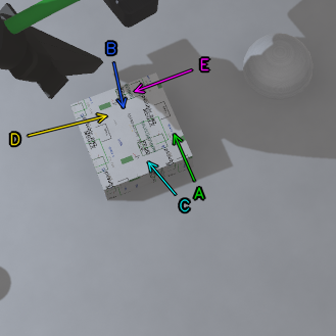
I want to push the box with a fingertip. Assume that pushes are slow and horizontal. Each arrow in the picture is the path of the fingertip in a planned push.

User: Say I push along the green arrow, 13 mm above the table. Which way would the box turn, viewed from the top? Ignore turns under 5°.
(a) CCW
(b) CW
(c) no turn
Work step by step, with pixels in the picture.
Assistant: The push goes from (194, 180) to (174, 134).
In the picture, it goes mostly up.
The center of mass is at (132, 136).
The push's line passes right of the center of mass.
Pushing up, right of the center of mass, turns it counterclockwise.
Answer: a
